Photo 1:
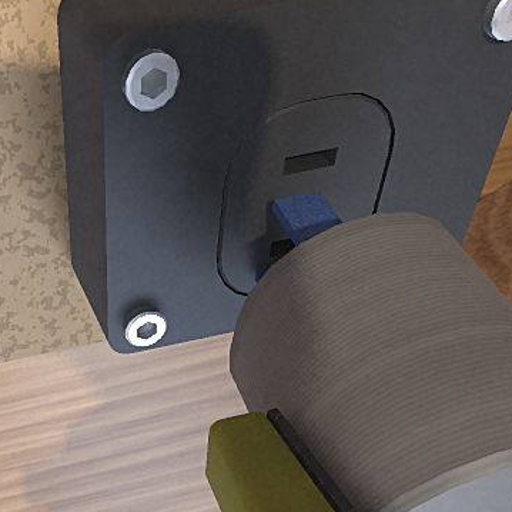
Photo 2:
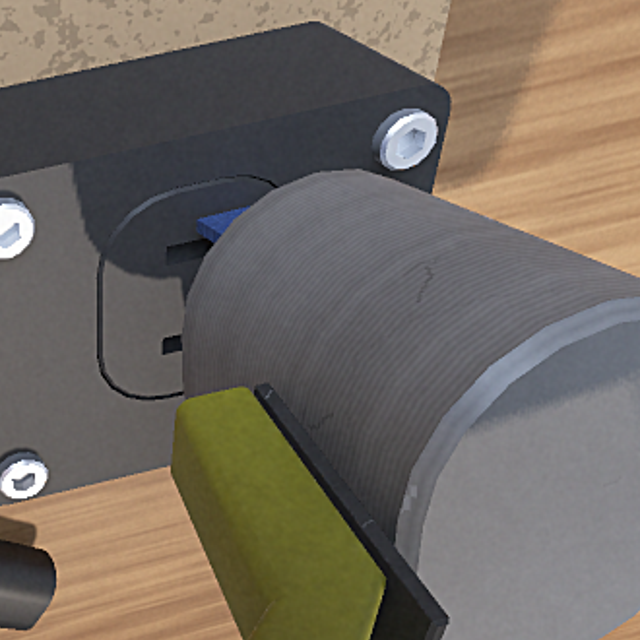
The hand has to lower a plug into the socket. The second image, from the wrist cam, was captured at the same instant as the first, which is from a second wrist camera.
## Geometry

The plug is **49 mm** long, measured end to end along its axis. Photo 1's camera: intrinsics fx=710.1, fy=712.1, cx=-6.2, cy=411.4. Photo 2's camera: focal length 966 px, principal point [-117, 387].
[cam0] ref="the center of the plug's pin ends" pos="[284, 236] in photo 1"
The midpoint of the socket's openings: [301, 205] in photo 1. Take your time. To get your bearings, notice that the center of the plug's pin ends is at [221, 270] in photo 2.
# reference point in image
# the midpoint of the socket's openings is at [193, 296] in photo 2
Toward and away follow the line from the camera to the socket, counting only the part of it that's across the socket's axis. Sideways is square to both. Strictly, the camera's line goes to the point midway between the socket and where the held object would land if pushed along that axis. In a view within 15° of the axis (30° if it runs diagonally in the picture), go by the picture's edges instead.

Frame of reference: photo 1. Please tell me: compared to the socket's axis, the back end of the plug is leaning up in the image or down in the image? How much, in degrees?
Down, 8 degrees
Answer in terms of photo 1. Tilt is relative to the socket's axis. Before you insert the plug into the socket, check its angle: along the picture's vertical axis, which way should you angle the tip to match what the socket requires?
Down
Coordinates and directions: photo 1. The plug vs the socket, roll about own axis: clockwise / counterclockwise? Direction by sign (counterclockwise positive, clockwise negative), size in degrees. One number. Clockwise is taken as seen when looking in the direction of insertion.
0
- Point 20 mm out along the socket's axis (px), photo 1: [382, 280]
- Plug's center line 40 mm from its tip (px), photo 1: [430, 467]
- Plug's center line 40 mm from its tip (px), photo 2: [483, 448]
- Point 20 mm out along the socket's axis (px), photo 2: [280, 398]
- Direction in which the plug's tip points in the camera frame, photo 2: [-0.21, -0.45, 0.87]
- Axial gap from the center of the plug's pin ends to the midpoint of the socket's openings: 1.3 mm
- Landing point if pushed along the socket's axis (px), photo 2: [216, 264]
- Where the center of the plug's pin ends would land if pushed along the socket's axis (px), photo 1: [280, 232]
